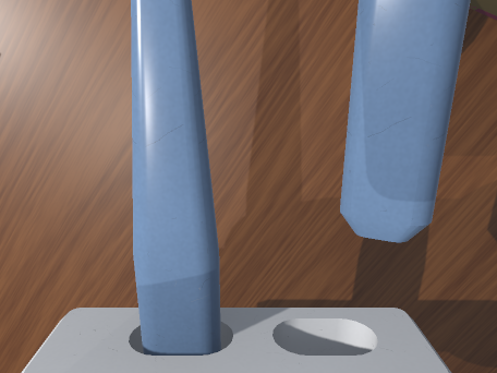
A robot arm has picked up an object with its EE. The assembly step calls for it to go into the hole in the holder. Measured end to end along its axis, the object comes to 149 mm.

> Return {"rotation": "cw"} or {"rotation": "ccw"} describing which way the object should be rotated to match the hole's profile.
{"rotation": "ccw"}

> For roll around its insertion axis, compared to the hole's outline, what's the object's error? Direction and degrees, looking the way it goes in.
Clockwise 29°

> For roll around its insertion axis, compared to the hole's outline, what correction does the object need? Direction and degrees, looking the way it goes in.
Counterclockwise 29°

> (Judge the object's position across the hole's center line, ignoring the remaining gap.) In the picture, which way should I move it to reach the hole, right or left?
left

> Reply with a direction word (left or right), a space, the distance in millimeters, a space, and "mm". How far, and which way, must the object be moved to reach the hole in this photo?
left 8.8 mm

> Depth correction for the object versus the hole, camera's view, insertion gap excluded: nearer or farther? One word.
nearer

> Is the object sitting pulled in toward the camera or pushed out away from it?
Pushed out away from the camera, 2.8 mm.
